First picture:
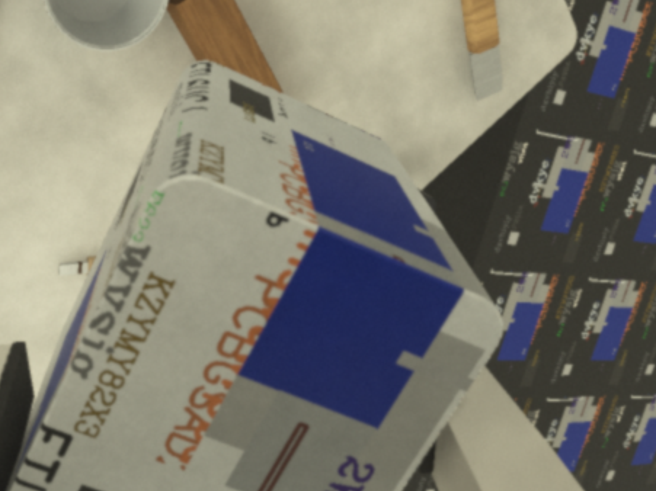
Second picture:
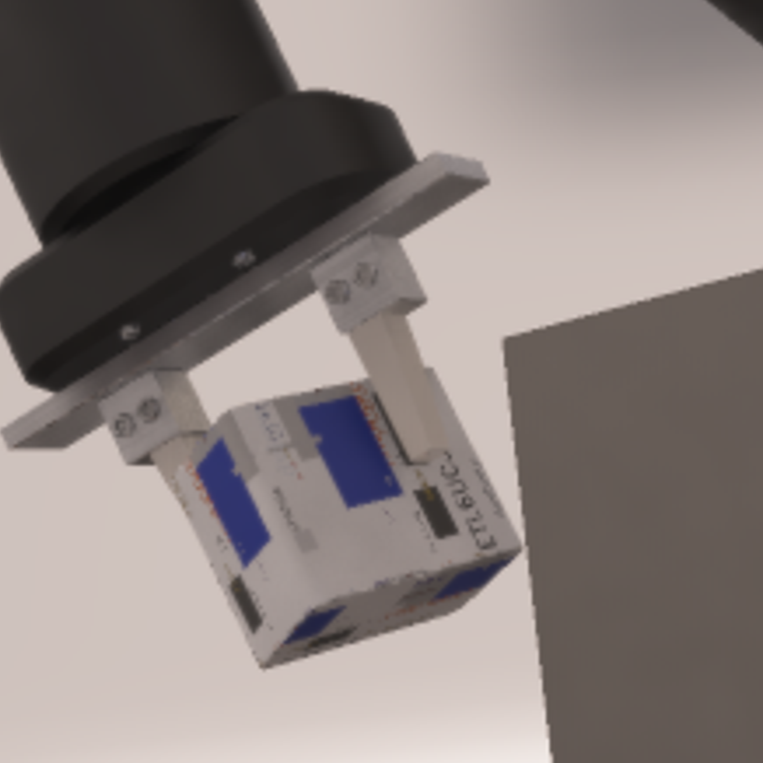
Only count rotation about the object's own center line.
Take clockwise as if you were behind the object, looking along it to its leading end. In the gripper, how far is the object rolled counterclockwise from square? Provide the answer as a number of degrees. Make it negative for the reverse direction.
-28
